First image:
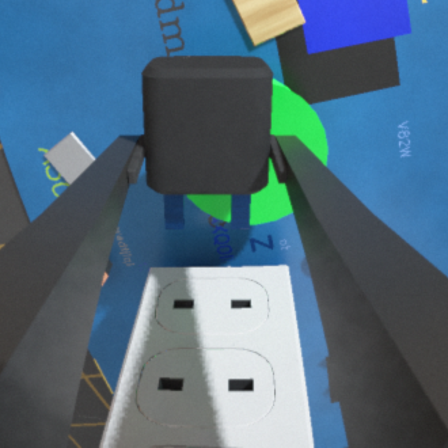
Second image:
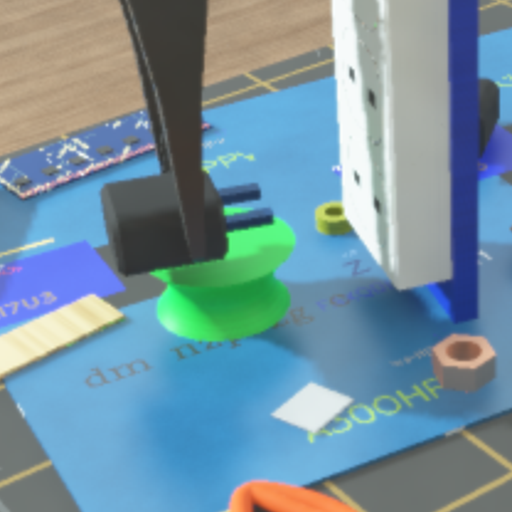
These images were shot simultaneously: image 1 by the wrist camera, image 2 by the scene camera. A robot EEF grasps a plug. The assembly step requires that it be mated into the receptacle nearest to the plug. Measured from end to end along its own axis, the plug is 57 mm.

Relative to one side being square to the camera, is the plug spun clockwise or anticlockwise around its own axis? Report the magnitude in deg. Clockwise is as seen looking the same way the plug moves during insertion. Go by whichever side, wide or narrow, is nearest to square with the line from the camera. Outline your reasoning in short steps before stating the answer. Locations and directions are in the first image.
Across its tip, its midline runs from (165, 227) to (249, 227)
Square to the camera, that would run from (165, 227) to (249, 227)
So it's rolled about 0°
So: 0 degrees
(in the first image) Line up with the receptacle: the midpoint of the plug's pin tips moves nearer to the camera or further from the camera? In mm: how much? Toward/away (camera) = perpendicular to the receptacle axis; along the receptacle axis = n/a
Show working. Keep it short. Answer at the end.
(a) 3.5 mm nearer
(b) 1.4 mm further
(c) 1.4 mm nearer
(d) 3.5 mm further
The first image: tip at (207, 227), receptacle at (212, 304)
The second image: tip at (266, 203), receptacle at (366, 191)
Let g be the gap along the axis, d the offset away from the first image's camera, and s the offset to the right in the first image
s ≈ 0.0 mm
In the first image it looks 26.3 mm out along the axis: 0.76 g + 0.65 d = 26.3
In the second image it looks -3.2 mm across the axis (down is positive): 0.91 d - 0.41 s = -3.2
Solving: g = 37.6 mm, d = -3.5 mm
So: d
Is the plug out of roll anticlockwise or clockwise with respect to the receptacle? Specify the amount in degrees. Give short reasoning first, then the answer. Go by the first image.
Across its tip, its midline runs from (165, 227) to (249, 227)
Matched to the receptacle, that would run from (165, 225) to (249, 228)
So it's rolled about 3° anticlockwise
So: Anticlockwise, 3 degrees
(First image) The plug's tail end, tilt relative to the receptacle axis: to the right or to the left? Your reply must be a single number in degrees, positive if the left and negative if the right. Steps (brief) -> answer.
Tip at (207, 227)
50 mm back along its center line: (207, 83)
If it were straight, that would be at (198, 83)
The difference has a component of 8.5 px to the right
At about 3.31 px/mm, that's 8.5 / 3.31 = 2.6 mm
Its tail end leans asin(2.6 / 50) = 3° that way, so its tip points to the left
So: -3
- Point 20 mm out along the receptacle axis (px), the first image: (209, 263)
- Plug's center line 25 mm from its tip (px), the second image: (197, 214)
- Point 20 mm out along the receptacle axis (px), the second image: (314, 202)
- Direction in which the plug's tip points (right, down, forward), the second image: [0.97, -0.19, 0.18]
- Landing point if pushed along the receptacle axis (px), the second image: (366, 182)
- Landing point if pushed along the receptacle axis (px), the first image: (212, 310)
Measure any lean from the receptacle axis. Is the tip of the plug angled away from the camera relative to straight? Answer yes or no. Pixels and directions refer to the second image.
no
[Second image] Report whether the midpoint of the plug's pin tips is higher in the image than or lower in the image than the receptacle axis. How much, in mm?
Higher, 3.2 mm
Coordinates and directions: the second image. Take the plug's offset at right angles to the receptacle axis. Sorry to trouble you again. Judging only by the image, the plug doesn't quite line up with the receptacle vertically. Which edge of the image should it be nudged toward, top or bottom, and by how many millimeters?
Bottom, 3.2 mm
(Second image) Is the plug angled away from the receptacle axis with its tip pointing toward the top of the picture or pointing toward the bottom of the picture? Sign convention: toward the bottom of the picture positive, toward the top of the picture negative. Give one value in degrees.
2
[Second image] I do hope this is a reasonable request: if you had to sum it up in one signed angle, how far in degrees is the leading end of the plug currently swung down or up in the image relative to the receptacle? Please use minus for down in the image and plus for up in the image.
-2°
